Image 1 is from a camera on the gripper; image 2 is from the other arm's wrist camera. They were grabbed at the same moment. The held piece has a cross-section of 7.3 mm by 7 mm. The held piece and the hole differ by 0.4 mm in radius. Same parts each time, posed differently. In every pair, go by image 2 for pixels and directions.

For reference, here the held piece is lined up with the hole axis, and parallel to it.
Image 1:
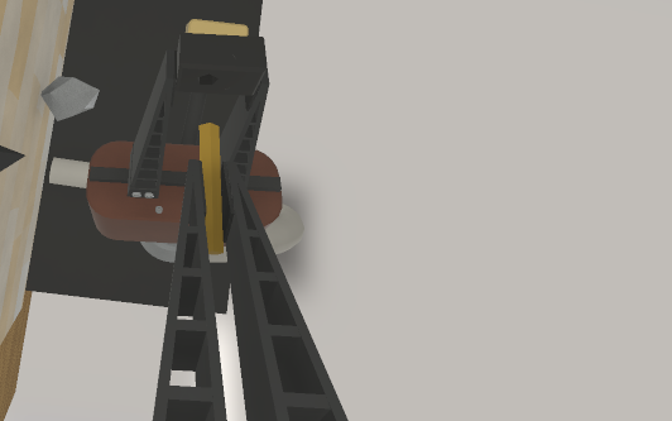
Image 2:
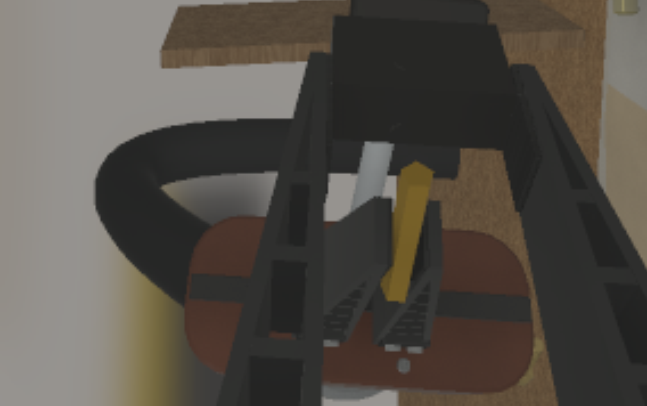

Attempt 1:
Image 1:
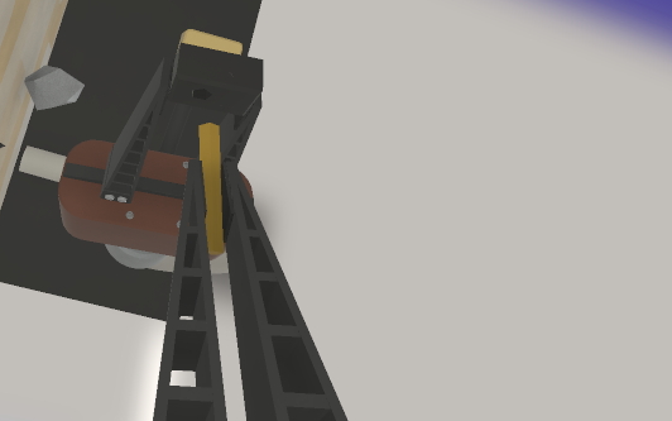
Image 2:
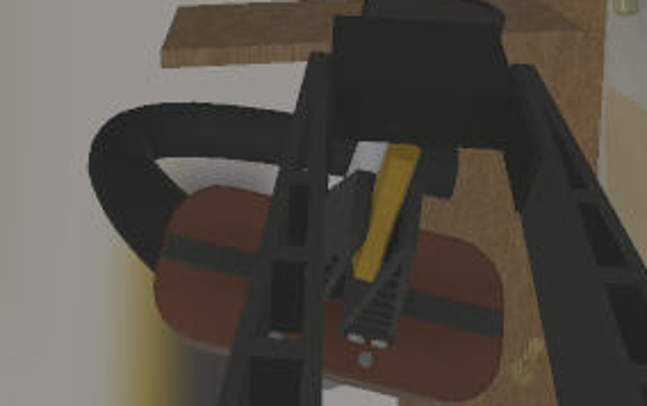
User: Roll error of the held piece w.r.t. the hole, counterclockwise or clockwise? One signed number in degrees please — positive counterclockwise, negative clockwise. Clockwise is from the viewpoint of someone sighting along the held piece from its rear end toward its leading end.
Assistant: 11
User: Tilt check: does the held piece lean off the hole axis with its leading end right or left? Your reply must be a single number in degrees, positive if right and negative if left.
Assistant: 6
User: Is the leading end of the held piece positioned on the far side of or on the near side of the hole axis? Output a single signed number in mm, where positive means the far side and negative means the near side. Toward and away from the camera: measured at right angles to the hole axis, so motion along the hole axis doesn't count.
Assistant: 0
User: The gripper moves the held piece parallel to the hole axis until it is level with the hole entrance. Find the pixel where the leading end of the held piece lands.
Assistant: (412, 103)
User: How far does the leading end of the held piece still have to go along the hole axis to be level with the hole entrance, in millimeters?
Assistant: 14 mm

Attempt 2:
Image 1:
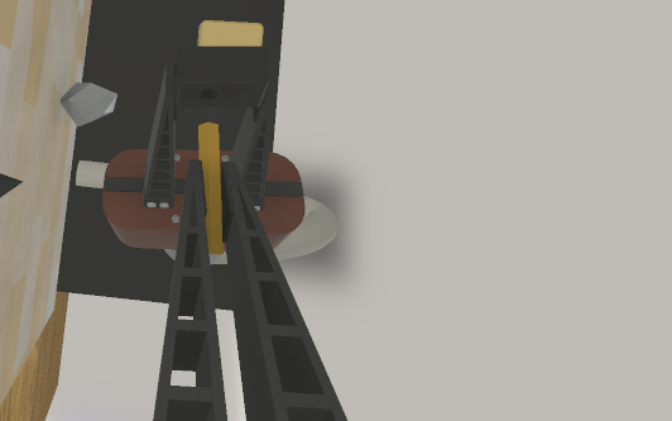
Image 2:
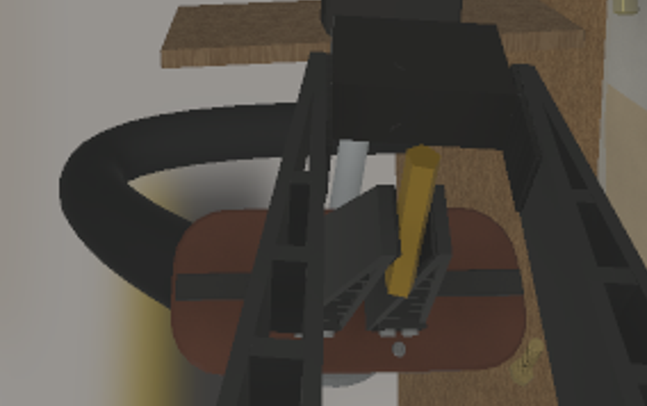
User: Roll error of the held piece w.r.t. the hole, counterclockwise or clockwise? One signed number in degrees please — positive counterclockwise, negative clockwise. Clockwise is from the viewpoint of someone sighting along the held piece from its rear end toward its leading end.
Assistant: 9
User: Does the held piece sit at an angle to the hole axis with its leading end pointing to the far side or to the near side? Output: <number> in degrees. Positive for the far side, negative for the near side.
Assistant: 2
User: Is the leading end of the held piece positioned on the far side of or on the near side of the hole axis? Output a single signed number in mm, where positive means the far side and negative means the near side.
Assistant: -2
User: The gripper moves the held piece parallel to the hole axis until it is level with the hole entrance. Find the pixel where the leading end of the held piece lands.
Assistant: (431, 116)
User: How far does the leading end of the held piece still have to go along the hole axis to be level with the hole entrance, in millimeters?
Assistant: 12 mm

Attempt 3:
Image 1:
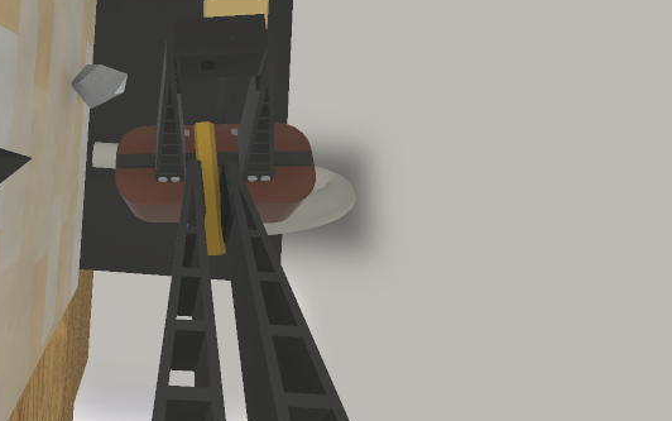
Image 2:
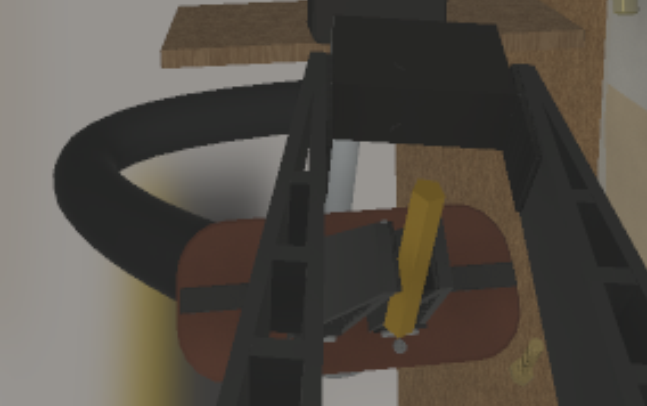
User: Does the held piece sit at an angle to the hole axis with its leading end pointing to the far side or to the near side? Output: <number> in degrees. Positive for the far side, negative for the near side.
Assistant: 8
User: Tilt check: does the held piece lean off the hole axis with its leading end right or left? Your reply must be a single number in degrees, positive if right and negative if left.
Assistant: 0
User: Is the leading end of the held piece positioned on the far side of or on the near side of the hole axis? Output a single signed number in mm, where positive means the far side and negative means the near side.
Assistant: -1
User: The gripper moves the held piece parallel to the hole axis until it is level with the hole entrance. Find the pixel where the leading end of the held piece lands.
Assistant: (444, 114)
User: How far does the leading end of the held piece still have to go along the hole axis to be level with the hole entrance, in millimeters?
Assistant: 24 mm
